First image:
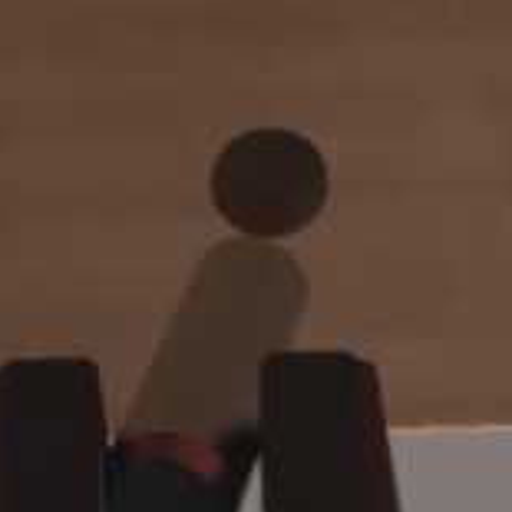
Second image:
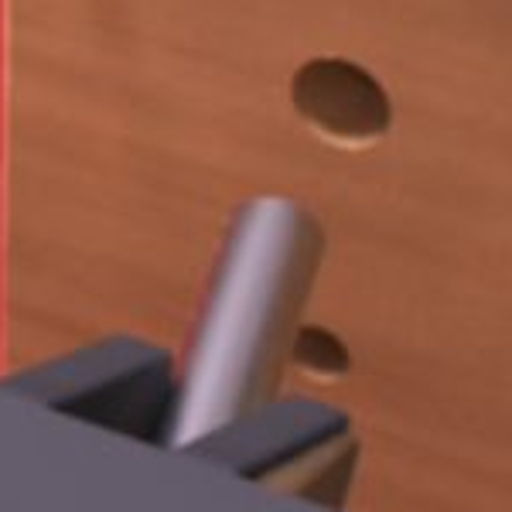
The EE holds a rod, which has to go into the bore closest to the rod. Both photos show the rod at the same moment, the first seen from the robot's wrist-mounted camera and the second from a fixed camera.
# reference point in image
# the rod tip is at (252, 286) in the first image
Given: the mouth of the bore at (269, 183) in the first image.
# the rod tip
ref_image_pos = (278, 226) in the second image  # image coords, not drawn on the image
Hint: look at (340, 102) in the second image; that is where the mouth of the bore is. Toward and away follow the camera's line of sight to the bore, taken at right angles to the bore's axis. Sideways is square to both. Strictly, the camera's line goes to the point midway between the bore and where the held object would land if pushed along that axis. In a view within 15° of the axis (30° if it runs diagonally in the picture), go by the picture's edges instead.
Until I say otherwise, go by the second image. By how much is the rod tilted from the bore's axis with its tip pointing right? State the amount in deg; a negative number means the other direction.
-12

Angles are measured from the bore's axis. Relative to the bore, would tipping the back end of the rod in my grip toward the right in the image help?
No

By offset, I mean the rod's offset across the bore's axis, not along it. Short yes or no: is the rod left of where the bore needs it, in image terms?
No

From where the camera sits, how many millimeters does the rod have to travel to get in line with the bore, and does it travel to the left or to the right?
1.7 mm, to the left

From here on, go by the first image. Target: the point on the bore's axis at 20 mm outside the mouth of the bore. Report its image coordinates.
(280, 307)

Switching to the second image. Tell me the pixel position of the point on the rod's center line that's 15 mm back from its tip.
(234, 355)

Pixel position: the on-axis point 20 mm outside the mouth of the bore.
(242, 239)

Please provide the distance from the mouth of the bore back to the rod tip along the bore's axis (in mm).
17.0

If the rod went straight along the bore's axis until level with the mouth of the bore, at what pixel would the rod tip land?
(360, 110)

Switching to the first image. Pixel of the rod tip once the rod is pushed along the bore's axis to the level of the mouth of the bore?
(245, 183)

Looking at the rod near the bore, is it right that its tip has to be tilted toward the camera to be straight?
Yes

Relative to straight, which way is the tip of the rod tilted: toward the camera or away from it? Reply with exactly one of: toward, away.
away

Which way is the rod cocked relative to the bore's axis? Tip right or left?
Right

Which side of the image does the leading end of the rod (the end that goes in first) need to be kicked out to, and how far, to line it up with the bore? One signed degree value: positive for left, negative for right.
11°
